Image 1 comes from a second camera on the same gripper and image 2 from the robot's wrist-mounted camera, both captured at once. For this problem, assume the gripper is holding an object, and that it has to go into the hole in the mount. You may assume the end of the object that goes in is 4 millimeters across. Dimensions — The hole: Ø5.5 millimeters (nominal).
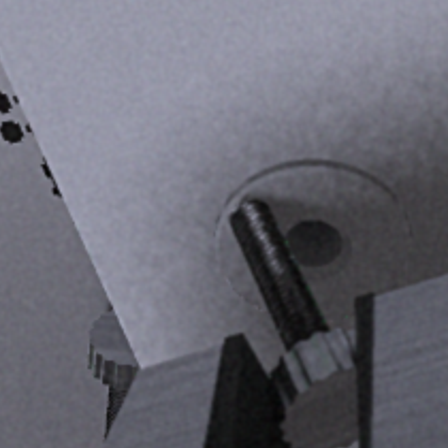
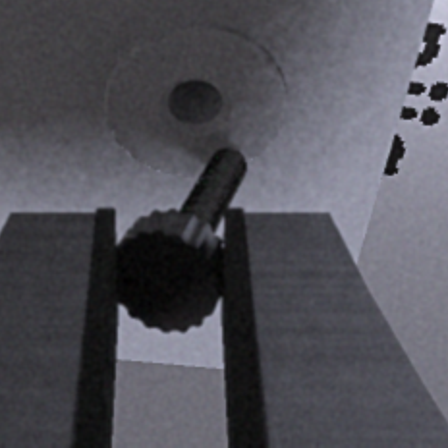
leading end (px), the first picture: (249, 214)
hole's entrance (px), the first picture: (313, 250)
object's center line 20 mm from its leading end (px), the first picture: (327, 381)
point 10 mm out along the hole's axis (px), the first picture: (311, 324)
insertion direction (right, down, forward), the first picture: [0.00, -0.50, 0.87]
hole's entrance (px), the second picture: (195, 107)
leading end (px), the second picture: (229, 164)
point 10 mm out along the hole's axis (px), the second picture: (197, 173)
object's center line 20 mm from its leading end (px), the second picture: (172, 264)
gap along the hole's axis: 0.8 mm
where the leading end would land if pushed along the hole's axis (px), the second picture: (229, 159)
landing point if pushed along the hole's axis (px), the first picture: (249, 208)

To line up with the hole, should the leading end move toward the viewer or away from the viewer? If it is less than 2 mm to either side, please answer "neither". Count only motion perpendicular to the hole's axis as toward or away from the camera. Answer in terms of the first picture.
away

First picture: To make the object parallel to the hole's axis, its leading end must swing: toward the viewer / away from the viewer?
away

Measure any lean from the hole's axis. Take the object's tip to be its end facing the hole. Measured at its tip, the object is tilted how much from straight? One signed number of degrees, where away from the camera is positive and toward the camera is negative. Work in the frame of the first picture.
-4.7°

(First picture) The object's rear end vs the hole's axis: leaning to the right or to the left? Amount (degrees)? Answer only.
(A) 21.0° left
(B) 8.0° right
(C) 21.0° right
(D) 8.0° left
C

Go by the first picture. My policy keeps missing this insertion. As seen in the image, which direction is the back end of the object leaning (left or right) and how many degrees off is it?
Right, 21.0 degrees

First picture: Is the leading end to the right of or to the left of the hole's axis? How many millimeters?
left, 6.0 mm
